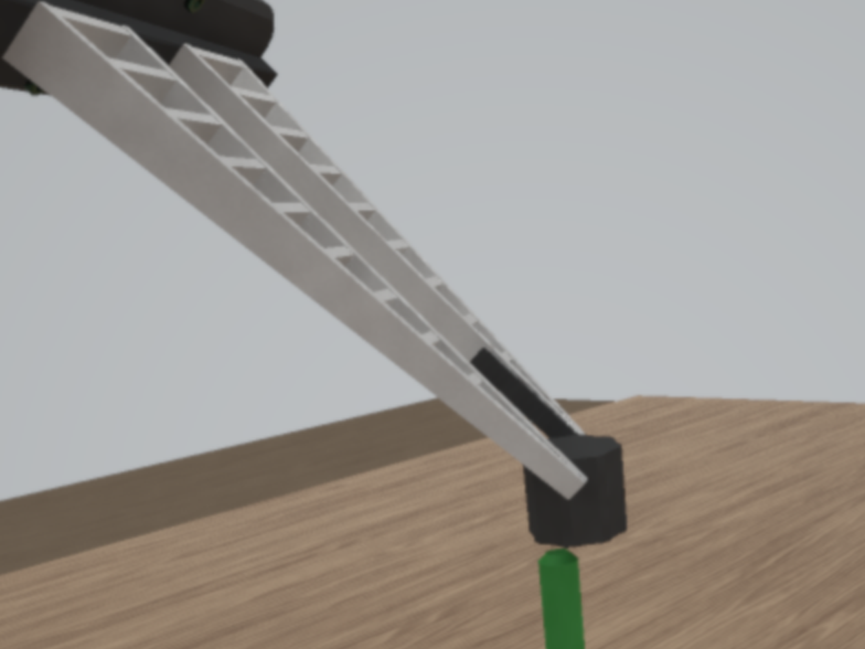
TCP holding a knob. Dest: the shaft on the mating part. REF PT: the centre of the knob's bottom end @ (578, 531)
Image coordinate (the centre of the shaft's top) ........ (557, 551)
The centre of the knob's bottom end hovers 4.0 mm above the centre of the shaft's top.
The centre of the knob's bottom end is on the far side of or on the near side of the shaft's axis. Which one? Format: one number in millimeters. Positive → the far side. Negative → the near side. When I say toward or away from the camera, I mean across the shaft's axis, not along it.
-0.4
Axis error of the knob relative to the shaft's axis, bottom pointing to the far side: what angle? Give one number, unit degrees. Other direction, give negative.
4
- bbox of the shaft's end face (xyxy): [545, 548, 569, 555]
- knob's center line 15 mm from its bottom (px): (572, 461)
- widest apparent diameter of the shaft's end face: 24 px
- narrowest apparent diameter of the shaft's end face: 6 px
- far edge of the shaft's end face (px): (557, 548)
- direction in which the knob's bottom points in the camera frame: [0.09, 0.94, 0.34]
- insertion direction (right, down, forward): [0.08, 0.96, 0.28]
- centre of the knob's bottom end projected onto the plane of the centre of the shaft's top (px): (579, 550)
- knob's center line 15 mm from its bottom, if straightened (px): (572, 460)
